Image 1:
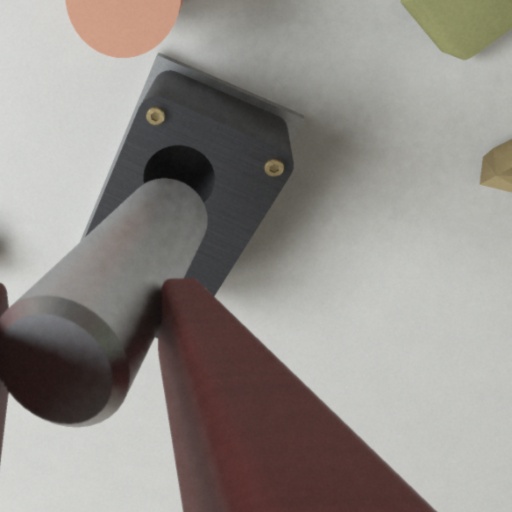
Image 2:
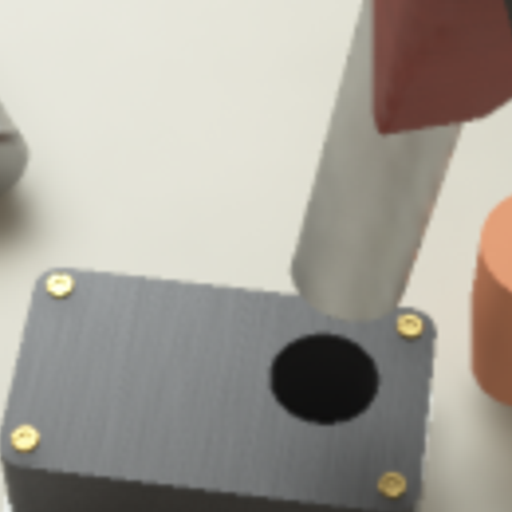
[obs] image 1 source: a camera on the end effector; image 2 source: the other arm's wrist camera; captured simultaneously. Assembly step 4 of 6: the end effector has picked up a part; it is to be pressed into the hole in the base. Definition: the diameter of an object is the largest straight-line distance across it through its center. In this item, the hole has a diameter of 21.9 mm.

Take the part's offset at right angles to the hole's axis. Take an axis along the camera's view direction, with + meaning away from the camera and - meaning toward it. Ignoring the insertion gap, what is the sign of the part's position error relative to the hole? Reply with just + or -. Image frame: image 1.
-

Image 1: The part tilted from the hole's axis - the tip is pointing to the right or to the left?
Right

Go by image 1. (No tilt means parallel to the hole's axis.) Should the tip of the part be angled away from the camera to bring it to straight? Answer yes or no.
no

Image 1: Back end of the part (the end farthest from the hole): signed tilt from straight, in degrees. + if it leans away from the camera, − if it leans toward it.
-9°
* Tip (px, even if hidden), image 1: (167,216)
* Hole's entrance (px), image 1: (178,179)
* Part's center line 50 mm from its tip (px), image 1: (109,294)
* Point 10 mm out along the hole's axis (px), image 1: (174,192)
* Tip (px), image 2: (345,285)
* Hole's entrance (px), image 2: (324,378)
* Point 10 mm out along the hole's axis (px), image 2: (327,348)
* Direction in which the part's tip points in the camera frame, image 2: [-0.15, 0.57, 0.81]
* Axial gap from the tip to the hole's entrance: 29.1 mm
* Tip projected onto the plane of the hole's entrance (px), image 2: (334,376)
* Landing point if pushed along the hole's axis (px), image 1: (179,172)

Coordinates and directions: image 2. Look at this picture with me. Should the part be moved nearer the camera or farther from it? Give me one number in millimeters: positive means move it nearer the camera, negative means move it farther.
+0.7 mm
